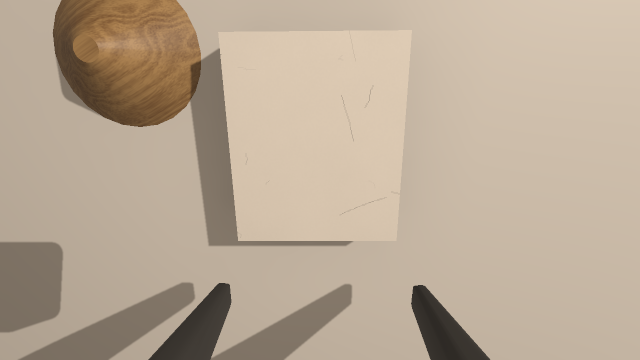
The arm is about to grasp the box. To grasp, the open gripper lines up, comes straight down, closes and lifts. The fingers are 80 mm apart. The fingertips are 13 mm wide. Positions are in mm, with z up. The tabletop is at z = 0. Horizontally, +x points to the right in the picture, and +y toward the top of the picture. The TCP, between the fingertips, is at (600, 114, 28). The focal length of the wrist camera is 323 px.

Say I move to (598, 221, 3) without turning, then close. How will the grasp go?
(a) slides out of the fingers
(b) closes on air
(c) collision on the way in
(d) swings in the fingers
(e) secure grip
e

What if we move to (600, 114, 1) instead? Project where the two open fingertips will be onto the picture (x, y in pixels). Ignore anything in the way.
(244, 260) and (398, 261)

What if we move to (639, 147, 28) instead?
(319, 226) and (515, 228)

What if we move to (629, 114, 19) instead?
(296, 280) and (467, 282)
